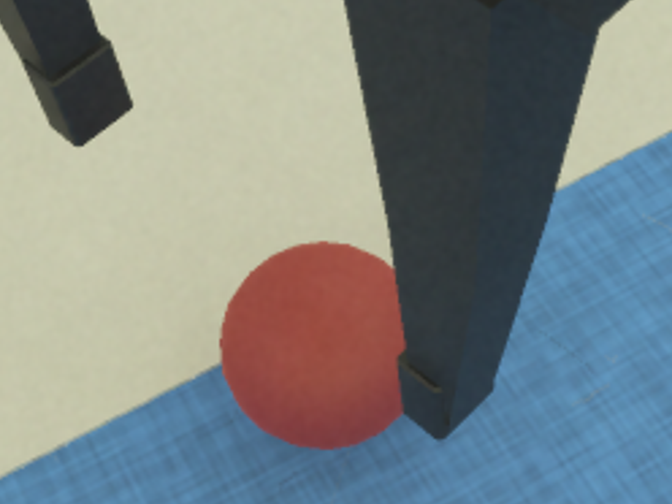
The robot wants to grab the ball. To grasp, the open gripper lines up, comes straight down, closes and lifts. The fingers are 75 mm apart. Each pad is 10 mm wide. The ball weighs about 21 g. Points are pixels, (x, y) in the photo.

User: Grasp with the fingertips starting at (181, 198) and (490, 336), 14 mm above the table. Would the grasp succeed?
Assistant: No.
